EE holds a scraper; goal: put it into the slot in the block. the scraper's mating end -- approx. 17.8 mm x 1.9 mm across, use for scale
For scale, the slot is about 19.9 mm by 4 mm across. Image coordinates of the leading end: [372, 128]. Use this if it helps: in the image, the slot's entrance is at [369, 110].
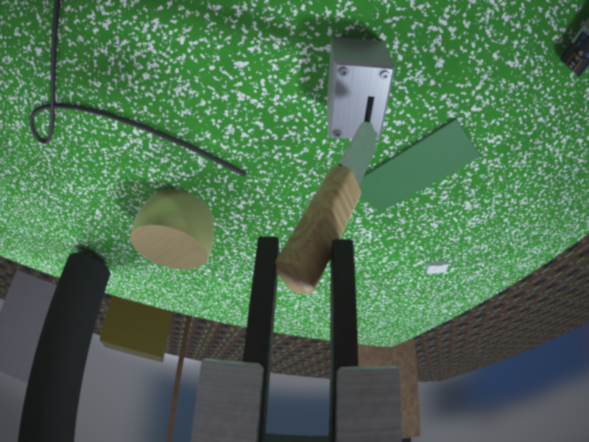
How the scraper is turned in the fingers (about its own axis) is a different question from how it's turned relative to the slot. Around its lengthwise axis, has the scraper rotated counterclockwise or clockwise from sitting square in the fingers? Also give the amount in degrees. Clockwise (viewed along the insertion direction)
counterclockwise, 28 degrees
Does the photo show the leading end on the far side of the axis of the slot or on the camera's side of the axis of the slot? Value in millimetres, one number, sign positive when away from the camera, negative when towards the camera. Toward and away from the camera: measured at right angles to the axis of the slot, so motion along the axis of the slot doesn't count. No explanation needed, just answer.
-4.2
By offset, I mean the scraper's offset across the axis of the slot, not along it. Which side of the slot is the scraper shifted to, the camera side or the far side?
The camera side, 4.2 mm.
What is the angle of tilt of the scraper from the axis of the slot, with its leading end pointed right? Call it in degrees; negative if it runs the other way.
+22
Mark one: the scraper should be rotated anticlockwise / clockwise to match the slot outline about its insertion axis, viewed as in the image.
clockwise
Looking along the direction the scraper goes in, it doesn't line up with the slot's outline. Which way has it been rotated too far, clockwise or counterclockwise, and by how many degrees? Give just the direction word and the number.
counterclockwise 28
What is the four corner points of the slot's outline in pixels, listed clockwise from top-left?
[367, 96], [374, 96], [369, 123], [363, 123]
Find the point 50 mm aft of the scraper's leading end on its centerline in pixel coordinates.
[341, 190]
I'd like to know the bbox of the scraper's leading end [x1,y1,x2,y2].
[370, 123, 375, 133]
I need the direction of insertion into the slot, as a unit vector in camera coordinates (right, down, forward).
[0.05, -0.79, 0.61]
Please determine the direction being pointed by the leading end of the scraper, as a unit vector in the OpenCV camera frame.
[0.44, -0.72, 0.54]
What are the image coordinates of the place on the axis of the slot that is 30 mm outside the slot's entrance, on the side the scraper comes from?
[375, 141]
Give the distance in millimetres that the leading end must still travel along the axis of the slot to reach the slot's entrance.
24.0 mm
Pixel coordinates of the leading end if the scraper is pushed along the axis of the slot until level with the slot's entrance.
[367, 104]
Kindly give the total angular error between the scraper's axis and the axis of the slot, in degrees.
23 degrees
